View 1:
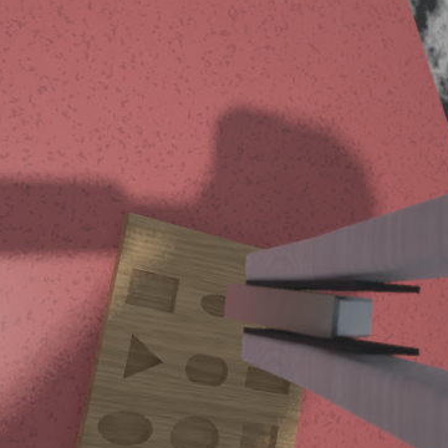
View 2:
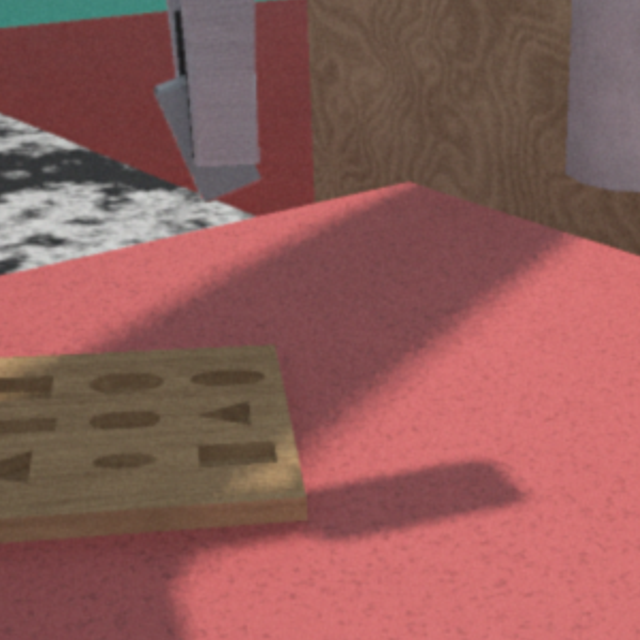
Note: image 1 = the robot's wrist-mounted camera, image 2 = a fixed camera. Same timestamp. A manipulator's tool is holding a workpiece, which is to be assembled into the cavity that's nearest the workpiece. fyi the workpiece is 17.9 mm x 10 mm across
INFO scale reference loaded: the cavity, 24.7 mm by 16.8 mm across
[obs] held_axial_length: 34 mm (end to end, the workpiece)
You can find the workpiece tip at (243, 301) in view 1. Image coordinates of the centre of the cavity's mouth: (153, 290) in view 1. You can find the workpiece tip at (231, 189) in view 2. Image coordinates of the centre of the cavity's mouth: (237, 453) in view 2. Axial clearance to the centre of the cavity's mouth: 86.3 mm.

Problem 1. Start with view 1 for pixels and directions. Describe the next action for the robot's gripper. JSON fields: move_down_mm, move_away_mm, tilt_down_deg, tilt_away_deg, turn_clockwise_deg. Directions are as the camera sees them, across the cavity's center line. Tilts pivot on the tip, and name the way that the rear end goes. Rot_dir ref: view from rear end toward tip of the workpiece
{"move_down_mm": -1.5, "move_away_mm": 3.9, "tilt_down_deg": -4, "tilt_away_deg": -19, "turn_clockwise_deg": 8}

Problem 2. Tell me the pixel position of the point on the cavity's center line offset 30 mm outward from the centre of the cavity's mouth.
(178, 292)

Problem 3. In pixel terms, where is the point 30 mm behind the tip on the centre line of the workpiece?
(338, 315)

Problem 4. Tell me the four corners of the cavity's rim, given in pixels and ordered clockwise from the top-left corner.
(132, 267), (179, 279), (173, 313), (125, 303)

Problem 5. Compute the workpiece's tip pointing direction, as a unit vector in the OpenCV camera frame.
[-0.61, -0.03, 0.79]

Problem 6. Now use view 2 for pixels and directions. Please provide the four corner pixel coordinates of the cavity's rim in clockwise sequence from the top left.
(197, 445), (273, 440), (277, 462), (199, 467)

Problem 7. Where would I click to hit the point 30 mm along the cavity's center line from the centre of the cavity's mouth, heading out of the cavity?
(231, 368)

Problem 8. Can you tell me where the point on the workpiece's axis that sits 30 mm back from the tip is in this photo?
(189, 92)

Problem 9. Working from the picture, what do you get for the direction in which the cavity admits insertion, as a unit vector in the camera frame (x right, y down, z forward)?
[-0.04, 0.87, 0.50]

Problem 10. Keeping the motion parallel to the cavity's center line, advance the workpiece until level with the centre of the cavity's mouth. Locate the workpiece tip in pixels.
(248, 450)

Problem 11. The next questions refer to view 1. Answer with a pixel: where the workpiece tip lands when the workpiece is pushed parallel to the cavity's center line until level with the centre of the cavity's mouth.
(145, 293)
